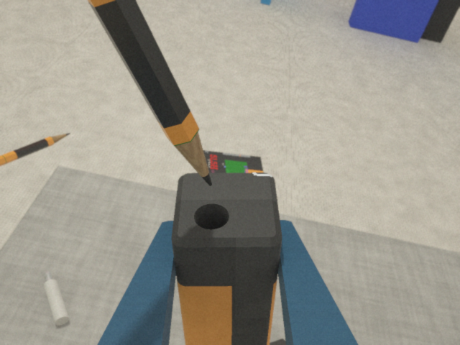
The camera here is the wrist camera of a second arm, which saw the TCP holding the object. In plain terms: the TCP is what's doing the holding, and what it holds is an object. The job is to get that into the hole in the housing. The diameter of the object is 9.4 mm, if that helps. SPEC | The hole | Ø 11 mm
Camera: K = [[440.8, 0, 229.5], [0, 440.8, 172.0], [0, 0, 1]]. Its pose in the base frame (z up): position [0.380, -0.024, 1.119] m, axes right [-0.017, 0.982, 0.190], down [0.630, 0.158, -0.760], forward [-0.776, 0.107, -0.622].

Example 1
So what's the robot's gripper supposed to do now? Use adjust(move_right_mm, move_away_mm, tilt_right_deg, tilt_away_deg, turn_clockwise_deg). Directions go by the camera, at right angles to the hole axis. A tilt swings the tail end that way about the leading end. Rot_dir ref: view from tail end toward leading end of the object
adjust(-0.1, -3.6, 18, 6, 0)

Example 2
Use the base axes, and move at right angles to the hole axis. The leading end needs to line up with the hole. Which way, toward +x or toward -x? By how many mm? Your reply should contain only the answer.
4 mm +x

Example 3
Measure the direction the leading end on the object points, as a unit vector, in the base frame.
[-0.15, 0.47, -0.87]

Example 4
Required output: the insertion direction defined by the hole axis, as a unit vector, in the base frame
[-0.03, 0.19, -0.98]
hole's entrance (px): (211, 216)
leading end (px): (210, 184)
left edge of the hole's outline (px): (193, 216)
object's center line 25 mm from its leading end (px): (178, 125)
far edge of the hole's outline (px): (211, 203)
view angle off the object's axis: 45°
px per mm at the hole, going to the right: 3.2
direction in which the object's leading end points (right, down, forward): [0.30, 0.64, 0.70]
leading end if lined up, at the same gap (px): (210, 192)
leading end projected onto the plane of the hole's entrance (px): (211, 208)
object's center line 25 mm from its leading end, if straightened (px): (207, 115)
